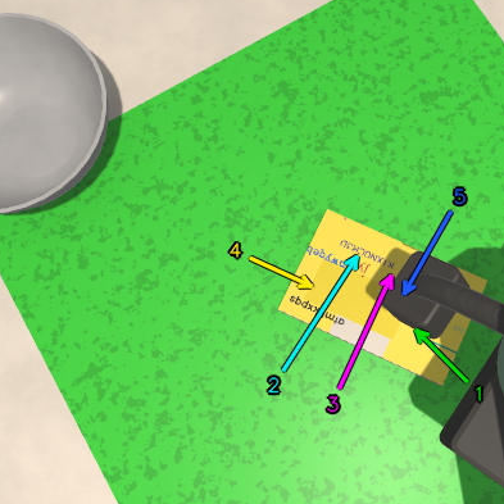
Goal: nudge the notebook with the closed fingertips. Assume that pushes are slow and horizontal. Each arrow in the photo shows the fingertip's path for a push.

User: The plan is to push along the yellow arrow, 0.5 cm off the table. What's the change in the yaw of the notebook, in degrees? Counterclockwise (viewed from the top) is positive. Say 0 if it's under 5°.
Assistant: 0
